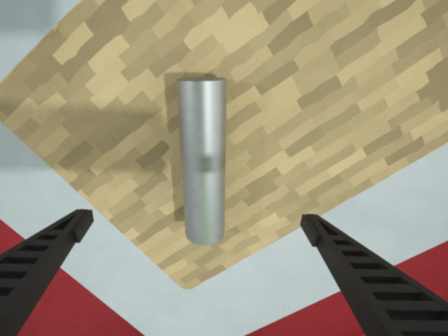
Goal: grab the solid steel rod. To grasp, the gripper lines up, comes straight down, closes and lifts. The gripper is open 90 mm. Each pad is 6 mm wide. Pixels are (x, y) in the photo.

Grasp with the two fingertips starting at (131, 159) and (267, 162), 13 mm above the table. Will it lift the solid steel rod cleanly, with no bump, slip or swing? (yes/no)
yes
